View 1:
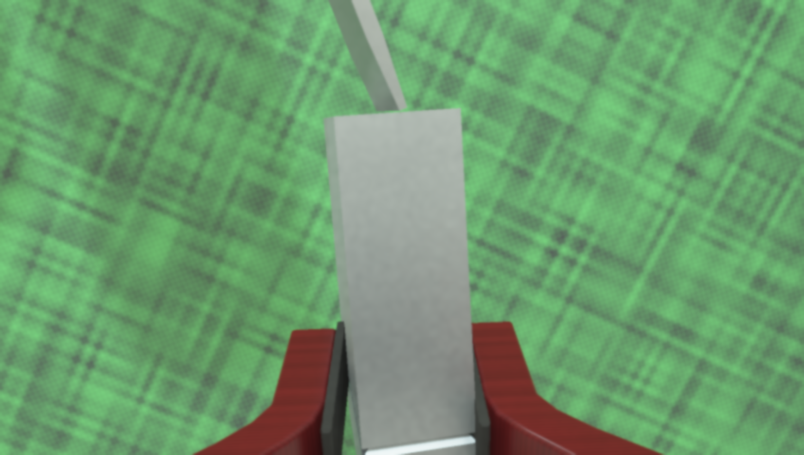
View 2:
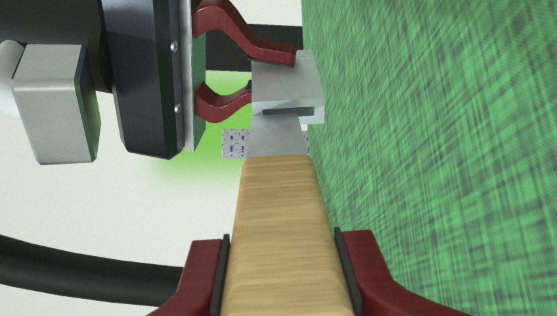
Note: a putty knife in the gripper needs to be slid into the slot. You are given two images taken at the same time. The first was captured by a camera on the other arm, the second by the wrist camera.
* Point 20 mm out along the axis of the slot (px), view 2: (292, 140)
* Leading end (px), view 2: (274, 115)
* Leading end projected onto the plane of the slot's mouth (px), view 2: (274, 114)
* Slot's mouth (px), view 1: (379, 114)
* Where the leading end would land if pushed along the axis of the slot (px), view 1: (390, 113)
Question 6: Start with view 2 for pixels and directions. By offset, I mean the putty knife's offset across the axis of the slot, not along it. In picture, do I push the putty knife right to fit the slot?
Yes
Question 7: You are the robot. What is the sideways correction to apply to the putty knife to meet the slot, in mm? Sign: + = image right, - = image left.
+6.3 mm
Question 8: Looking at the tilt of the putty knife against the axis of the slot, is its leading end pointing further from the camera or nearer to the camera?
Further
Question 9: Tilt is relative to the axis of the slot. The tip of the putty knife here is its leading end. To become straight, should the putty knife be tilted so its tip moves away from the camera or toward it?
It should be tilted so its tip moves toward the camera.
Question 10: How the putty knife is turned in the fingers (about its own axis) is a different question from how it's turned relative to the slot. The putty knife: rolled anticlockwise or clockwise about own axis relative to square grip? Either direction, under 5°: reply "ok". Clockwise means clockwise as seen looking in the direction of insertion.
ok
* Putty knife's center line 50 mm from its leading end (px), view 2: (277, 155)
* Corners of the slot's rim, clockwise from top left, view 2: (262, 110), (314, 106), (314, 115), (263, 119)
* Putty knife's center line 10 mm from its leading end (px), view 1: (358, 29)
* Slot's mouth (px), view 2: (288, 113)
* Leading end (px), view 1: (390, 109)
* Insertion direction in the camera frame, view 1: [0.07, 0.98, 0.17]
